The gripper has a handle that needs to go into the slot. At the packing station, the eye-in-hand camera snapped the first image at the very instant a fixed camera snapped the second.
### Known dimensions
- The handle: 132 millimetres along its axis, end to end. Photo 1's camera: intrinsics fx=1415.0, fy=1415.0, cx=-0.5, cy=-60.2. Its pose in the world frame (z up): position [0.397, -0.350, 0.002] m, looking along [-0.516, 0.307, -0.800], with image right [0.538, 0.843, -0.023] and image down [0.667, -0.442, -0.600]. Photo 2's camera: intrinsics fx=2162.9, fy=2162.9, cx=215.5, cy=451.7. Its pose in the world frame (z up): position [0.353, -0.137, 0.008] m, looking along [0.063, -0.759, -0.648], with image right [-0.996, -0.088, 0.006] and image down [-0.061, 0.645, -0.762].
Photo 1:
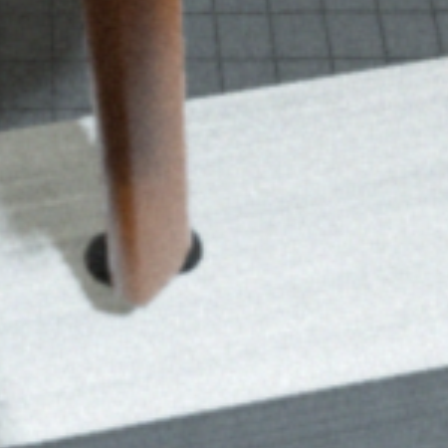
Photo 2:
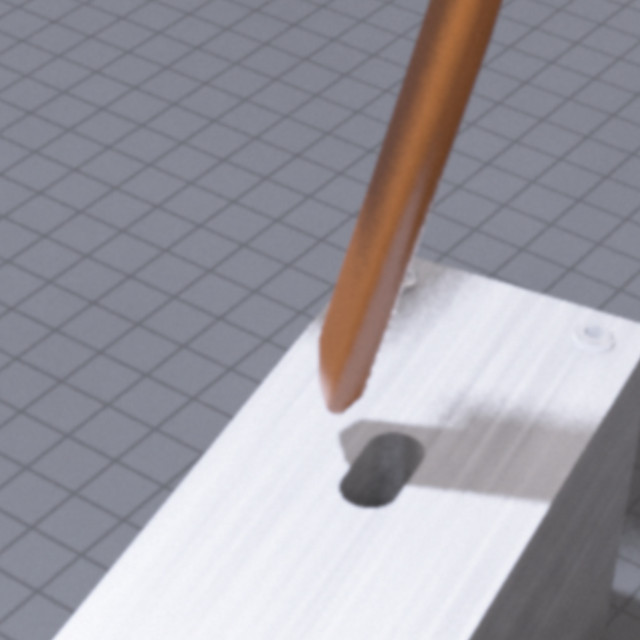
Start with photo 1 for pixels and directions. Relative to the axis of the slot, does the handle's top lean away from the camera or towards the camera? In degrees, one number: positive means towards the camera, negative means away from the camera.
-10
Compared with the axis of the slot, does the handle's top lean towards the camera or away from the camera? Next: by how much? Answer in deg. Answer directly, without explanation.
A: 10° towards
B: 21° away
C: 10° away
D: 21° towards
C
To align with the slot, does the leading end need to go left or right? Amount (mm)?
left, 1.4 mm
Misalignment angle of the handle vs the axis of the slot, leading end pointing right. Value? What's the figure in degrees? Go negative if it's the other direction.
7
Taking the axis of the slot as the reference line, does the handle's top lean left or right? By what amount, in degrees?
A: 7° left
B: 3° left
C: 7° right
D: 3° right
A
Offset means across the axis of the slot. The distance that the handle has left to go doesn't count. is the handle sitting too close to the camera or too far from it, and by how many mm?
too close to the camera, 6.4 mm
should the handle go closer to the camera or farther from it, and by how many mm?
farther from the camera, 6.4 mm
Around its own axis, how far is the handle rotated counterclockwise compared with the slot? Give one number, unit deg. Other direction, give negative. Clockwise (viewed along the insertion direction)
37
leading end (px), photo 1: (153, 286)
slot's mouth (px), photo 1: (144, 253)
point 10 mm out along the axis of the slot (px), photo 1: (149, 211)
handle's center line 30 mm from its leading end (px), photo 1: (138, 82)
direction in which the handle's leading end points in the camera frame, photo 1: [0.11, 0.74, 0.66]
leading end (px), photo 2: (331, 394)
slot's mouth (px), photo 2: (382, 469)
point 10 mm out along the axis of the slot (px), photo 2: (387, 393)
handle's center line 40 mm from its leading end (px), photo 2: (443, 67)
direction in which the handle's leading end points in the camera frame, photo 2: [-0.21, 0.71, 0.67]
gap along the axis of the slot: 6.7 mm
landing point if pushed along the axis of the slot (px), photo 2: (328, 445)
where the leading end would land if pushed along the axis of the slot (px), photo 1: (149, 312)
